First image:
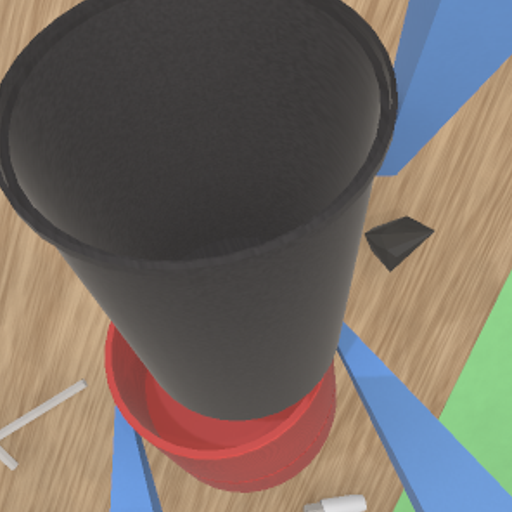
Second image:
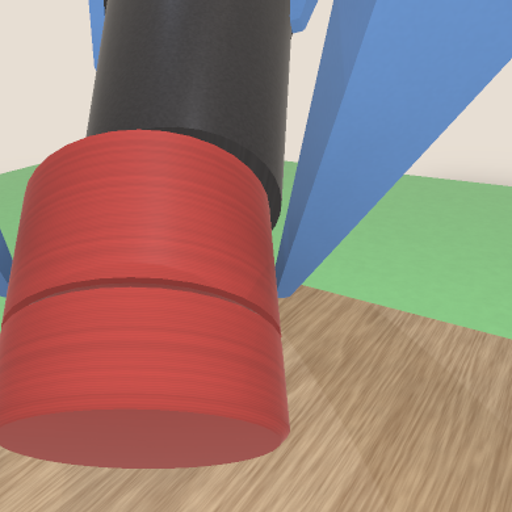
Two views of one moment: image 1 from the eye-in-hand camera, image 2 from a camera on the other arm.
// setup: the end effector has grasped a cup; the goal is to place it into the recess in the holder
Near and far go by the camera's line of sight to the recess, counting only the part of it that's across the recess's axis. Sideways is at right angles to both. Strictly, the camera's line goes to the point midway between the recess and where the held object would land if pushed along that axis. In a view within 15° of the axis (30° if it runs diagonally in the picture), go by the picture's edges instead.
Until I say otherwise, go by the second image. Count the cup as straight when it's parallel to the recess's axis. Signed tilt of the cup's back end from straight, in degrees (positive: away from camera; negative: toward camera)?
+2°

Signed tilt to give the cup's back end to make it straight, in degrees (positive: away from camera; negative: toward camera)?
-2°

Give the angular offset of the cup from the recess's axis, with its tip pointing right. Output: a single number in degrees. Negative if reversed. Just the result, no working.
-5

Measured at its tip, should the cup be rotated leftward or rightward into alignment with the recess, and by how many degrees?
Rightward, 5°

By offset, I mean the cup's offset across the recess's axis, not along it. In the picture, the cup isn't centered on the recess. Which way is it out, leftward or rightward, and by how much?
Rightward, 7.9 mm

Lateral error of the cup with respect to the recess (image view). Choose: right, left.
Right

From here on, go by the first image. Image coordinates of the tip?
(240, 320)

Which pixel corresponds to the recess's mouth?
(215, 337)

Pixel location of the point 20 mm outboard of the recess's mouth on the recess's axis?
(200, 308)

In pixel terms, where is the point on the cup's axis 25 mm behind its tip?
(230, 273)

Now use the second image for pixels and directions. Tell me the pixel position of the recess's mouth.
(148, 220)

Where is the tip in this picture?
(179, 208)

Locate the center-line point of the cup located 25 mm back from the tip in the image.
(186, 139)

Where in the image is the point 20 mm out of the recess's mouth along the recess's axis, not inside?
(150, 161)

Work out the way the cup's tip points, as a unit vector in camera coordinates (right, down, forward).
[-0.08, 0.88, -0.47]

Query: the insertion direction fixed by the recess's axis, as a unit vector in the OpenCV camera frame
[0.00, 0.90, -0.44]

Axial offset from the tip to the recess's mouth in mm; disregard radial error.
4.0 mm

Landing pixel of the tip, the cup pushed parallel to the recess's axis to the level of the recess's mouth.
(179, 220)

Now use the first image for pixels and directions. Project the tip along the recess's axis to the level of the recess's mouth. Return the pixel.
(242, 325)

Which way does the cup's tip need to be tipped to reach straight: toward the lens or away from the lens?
Away from the lens, by 2°.
